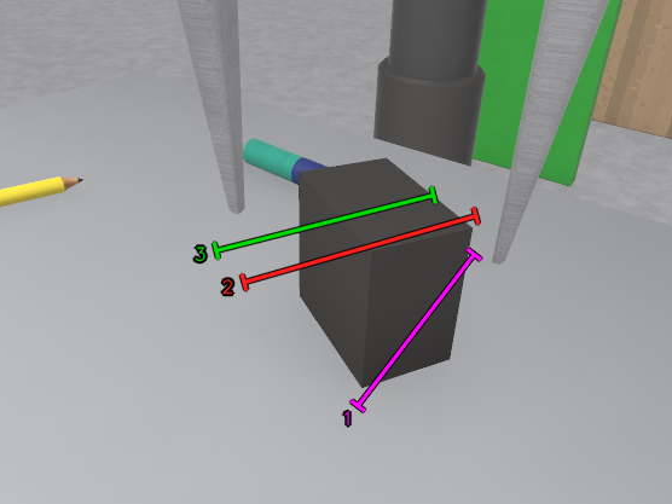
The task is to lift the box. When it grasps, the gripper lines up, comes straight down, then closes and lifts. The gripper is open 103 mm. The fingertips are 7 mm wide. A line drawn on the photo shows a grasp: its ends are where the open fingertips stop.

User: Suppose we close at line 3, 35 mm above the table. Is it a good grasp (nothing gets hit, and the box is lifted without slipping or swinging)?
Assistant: Yes.
